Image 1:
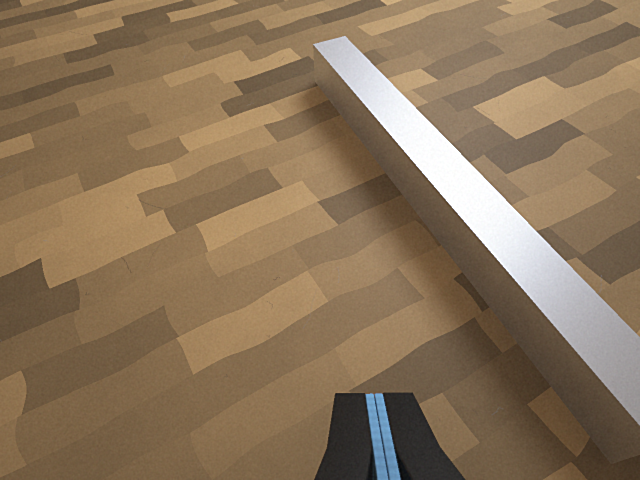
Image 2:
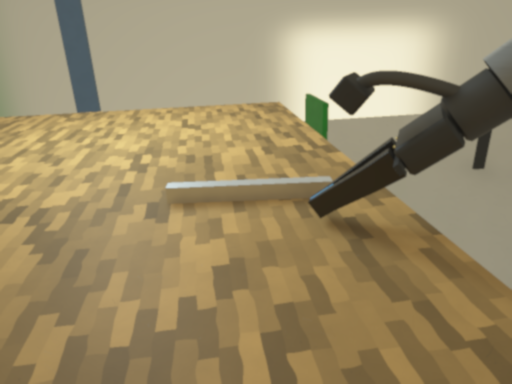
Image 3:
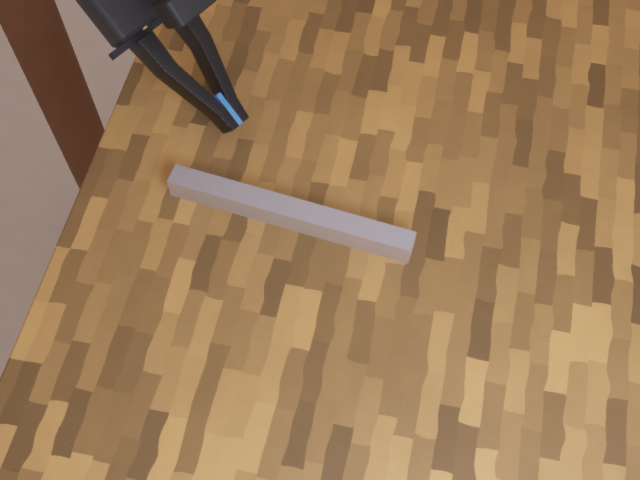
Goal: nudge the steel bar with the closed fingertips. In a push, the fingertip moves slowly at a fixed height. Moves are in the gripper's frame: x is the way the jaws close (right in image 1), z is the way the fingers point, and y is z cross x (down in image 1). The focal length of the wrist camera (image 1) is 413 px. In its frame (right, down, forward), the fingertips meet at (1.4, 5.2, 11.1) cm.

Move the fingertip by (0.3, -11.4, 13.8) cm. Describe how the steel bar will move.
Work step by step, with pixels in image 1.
The push goes from (373, 432) to (353, 68).
In image 1, it goes mostly up.
The center of mass is at (435, 182). Projected to the push's height, it's at (437, 176).
The push's line passes left of the center of mass.
Pushing up, left of the center of mass, turns it clockwise.
Answer: It slides, and turns clockwise by about 10° (seen from above).

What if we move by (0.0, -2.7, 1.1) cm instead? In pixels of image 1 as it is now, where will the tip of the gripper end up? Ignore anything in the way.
(369, 322)
